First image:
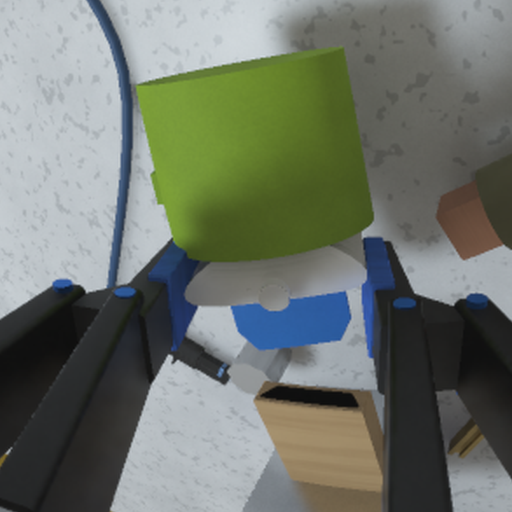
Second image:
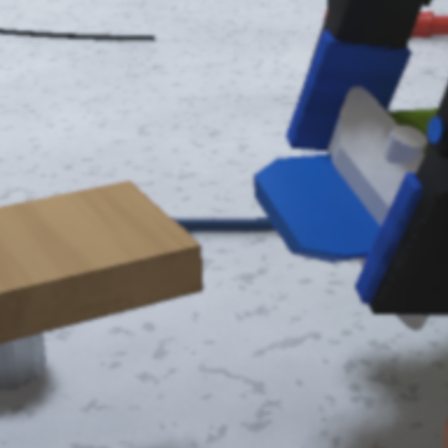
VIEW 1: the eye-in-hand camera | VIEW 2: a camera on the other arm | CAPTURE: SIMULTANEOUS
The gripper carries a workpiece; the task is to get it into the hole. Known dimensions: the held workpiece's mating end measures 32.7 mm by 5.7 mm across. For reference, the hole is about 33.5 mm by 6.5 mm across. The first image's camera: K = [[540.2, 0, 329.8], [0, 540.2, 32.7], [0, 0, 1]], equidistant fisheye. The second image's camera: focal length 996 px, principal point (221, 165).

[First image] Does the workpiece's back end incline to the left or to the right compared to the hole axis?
right
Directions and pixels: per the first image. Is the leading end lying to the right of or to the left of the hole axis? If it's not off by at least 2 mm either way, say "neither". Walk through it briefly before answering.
Leading end at (300, 342), hole at (310, 396)
Gap along the axis ≈ 23.8 mm
Pushed straight in, it lands at (318, 394)
Its miss has a component of 8.4 px to the right
Scale that way ≈ 3.18 px/mm
Offset = 8.4 / 3.18 = 2.6 mm
Final answer: right
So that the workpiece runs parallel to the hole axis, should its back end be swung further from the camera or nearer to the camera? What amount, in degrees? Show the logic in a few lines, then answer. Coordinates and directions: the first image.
Leading end at (300, 342)
50 mm back along its center line: (262, 187)
If it were straight, that would be at (253, 196)
The difference has a component of 7.5 px further from the camera
At about 1.53 px/mm, that's 7.5 / 1.53 = 4.9 mm
Its back end leans asin(4.9 / 50) = 6° that way, so its leading end points nearer to the camera
Final answer: 6° nearer
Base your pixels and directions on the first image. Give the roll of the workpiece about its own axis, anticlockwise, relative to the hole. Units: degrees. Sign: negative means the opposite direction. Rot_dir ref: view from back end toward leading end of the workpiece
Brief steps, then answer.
Across its leading end, its midline runs from (260, 346) to (339, 336)
Matched to the hole, that would run from (264, 339) to (337, 344)
So it's rolled about 20° anticlockwise
Final answer: +20
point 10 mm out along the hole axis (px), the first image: (302, 375)
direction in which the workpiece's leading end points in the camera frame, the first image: [0.18, 0.98, 0.04]
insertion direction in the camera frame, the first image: [0.21, 0.96, 0.15]
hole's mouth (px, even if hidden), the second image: (165, 231)
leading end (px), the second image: (274, 217)
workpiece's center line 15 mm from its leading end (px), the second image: (335, 210)
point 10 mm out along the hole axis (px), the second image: (210, 221)
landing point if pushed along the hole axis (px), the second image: (170, 242)
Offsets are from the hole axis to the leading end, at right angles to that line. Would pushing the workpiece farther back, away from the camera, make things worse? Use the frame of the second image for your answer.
No
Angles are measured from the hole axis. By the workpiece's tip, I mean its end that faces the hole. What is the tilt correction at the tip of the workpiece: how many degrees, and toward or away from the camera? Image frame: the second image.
3° away from the camera
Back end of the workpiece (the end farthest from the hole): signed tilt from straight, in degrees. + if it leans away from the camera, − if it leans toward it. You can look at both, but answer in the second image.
3°
